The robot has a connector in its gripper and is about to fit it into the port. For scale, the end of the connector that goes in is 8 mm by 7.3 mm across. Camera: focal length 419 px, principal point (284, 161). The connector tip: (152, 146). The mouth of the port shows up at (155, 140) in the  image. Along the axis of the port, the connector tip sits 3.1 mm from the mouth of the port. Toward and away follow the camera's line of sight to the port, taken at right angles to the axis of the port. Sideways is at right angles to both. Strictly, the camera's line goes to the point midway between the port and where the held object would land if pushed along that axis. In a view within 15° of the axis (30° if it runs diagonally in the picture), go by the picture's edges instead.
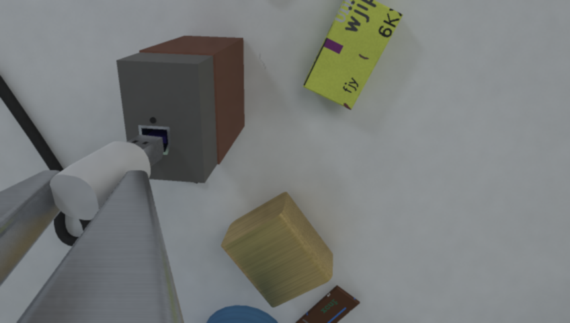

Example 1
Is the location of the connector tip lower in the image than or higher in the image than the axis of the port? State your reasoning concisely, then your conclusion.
Tip at (152, 146), port at (155, 140)
Gap along the axis ≈ 3.1 mm
Pushed straight in, it lands at (156, 143)
Its miss has a component of 3.2 px toward the bottom of the picture
Scale that way ≈ 3.24 px/mm
Offset = 3.2 / 3.24 = 1.0 mm
=> Lower
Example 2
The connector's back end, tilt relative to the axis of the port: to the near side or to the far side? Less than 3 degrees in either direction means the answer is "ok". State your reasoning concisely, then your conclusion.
If it were straight, the connector would be seen about 32° from end-on
It's seen about 41° from end-on
Its back end leans 41 - 32 = 9° to the far side, so its tip points to the near side
=> Far side
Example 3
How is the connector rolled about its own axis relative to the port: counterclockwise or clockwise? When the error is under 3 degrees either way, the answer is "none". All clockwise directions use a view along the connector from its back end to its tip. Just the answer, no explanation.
none
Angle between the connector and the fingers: 17 degrees
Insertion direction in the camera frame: [0.11, -0.38, 0.92]
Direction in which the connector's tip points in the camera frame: [0.29, -0.40, 0.87]
